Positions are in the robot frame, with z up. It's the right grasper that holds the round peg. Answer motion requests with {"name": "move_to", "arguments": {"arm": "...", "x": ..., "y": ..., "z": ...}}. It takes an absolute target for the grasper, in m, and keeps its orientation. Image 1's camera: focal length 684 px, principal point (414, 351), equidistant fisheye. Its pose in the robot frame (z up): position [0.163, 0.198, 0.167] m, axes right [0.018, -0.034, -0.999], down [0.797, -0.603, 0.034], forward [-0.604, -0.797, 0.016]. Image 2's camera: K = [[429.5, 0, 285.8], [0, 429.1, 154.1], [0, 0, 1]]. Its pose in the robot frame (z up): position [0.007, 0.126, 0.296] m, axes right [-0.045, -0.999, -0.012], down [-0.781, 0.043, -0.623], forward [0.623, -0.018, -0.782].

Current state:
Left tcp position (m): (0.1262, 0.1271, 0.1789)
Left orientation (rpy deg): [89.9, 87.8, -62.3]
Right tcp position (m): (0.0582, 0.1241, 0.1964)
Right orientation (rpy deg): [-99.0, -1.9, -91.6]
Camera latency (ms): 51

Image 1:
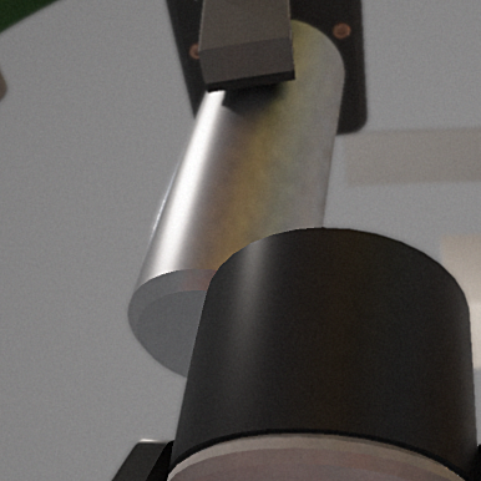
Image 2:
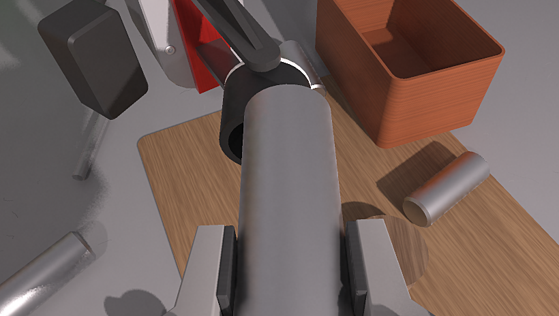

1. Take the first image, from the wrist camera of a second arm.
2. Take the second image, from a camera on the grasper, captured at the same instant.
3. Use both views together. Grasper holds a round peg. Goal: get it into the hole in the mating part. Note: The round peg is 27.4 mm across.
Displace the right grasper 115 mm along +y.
{"name": "move_to", "arguments": {"arm": "right", "x": 0.0582, "y": 0.2391, "z": 0.1964}}

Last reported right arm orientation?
[-99.0, -1.9, -91.6]

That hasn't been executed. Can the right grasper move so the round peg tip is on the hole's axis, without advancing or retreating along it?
{"name": "move_to", "arguments": {"arm": "right", "x": 0.0588, "y": 0.1315, "z": 0.1773}}
